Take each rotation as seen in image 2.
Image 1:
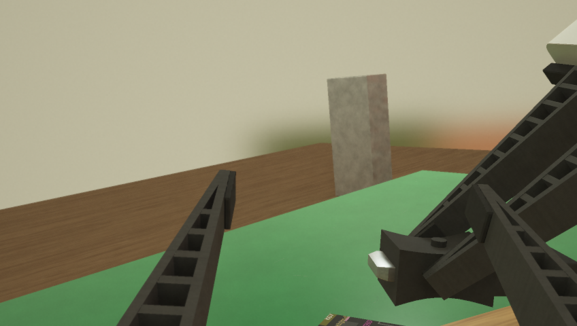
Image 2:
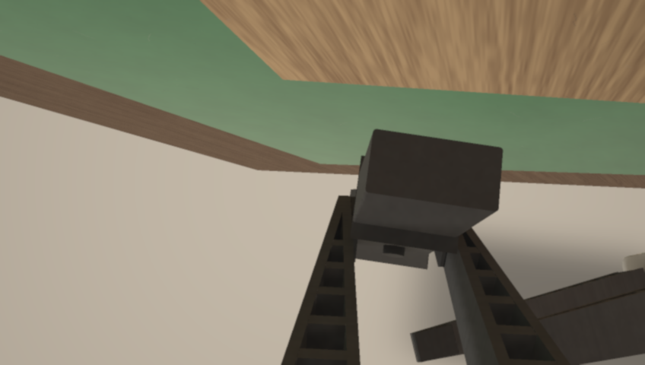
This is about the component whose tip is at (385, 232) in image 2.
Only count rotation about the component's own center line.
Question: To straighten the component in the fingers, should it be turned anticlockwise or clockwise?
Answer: Anticlockwise
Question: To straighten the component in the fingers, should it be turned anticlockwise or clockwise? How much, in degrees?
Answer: Anticlockwise, 5°
